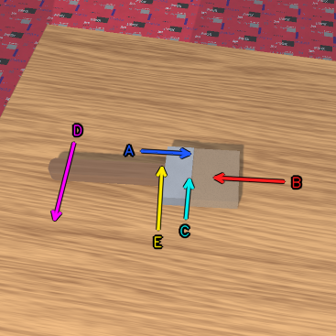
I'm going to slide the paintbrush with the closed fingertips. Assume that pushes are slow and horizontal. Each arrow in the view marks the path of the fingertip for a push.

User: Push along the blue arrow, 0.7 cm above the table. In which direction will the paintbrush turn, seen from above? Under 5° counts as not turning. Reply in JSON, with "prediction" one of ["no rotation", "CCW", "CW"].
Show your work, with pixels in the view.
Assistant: The push goes from [142, 151] to [188, 153].
In the view, it goes mostly right.
The center of mass is at [168, 175].
The push's line passes above the center of mass.
Pushing right, above the center of mass, turns it clockwise.
Answer: {"prediction": "CW"}
